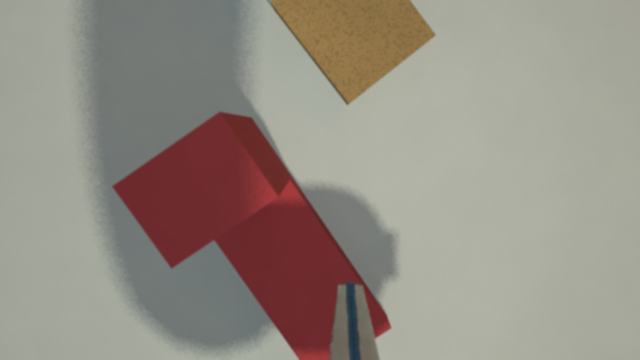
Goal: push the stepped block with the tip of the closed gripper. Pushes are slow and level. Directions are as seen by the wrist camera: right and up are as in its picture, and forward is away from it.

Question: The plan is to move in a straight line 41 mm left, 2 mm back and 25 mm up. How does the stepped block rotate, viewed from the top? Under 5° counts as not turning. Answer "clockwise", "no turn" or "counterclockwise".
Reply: no turn

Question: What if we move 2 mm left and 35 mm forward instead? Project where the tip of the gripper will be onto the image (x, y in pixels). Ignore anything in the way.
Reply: (338, 273)

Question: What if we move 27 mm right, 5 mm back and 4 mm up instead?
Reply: (440, 286)

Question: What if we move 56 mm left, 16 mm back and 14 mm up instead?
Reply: (151, 258)
